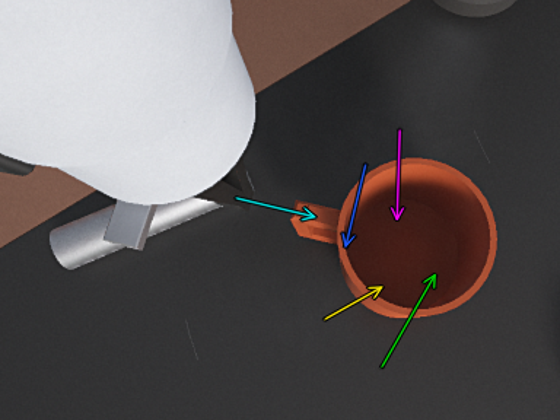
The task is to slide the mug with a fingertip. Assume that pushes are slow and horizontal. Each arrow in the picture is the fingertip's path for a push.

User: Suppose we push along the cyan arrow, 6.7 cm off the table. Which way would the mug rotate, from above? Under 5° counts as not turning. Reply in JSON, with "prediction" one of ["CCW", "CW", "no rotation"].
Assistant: {"prediction": "no rotation"}
